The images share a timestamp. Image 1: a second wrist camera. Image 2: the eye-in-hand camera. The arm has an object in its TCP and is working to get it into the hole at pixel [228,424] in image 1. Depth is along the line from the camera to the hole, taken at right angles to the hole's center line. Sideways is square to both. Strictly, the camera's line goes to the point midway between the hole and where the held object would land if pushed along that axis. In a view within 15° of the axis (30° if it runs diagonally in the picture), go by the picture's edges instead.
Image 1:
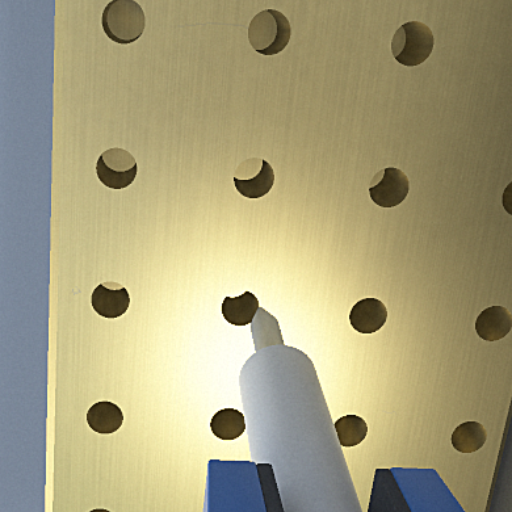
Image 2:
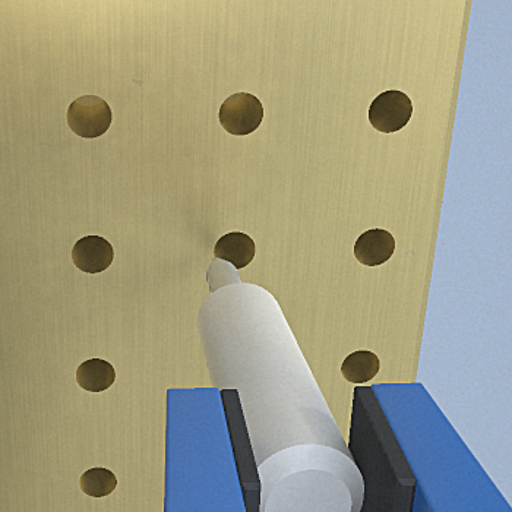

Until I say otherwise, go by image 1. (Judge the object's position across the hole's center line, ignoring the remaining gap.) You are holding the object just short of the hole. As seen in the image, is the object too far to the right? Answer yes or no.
Yes
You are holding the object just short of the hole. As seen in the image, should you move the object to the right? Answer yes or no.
No
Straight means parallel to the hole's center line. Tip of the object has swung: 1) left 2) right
2
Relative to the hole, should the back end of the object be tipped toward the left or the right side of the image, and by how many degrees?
Toward the right side, 2 degrees
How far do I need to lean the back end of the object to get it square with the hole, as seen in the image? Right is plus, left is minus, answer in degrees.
2°
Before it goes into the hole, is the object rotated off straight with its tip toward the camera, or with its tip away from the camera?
It's rotated with its tip toward the camera.
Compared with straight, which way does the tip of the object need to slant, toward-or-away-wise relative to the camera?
Away from the camera
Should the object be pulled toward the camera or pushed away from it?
pushed
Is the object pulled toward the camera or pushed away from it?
pulled
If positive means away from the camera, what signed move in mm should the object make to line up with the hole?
+25.1 mm
